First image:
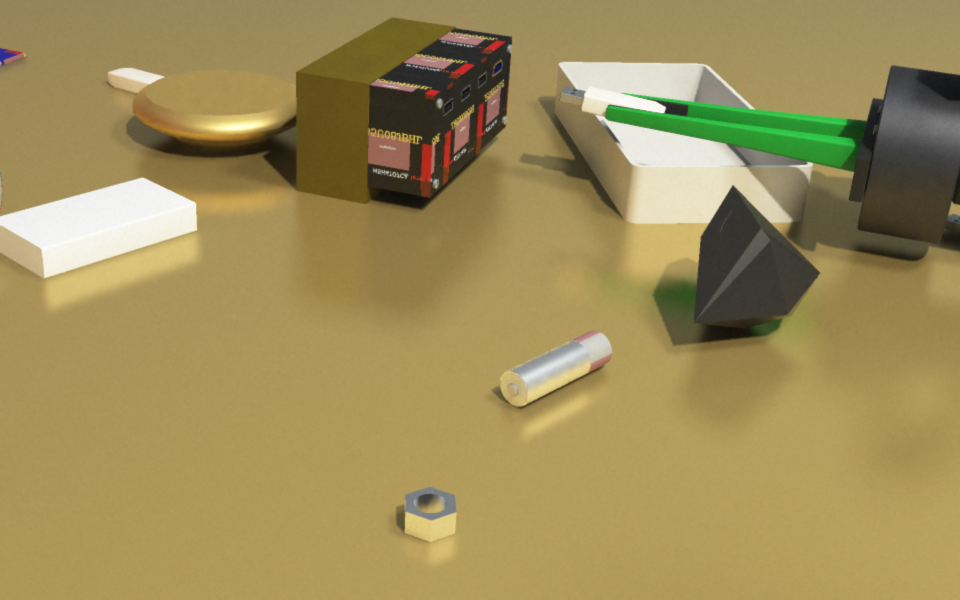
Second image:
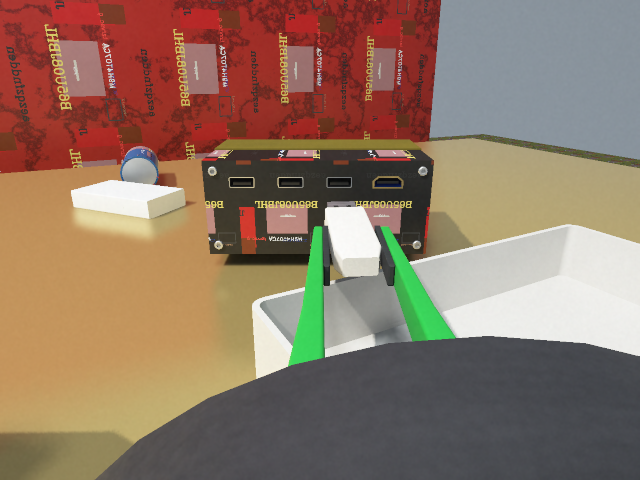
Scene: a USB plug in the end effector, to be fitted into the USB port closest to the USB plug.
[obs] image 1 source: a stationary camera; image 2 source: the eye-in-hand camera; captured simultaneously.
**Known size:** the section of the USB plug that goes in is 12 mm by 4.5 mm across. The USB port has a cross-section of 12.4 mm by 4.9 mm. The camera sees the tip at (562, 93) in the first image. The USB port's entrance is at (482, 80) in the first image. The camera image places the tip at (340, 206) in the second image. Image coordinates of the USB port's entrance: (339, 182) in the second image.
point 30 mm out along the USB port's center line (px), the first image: (536, 88)
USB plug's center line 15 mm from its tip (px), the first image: (590, 100)
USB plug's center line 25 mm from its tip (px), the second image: (348, 230)
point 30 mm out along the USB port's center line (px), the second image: (341, 197)
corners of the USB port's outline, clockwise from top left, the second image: (327, 177), (351, 177), (350, 187), (327, 187)
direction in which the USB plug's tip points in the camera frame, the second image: [-0.08, -0.44, 0.89]
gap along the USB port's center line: 44.0 mm
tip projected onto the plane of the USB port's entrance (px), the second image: (336, 182)
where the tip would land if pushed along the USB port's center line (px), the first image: (481, 80)
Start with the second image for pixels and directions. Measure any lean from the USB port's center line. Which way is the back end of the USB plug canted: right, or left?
It's canted right.
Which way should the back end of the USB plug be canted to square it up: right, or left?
It should be canted left.
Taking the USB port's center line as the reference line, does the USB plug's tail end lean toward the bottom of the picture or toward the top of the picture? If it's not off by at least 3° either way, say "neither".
down
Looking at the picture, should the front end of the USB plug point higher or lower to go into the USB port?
lower
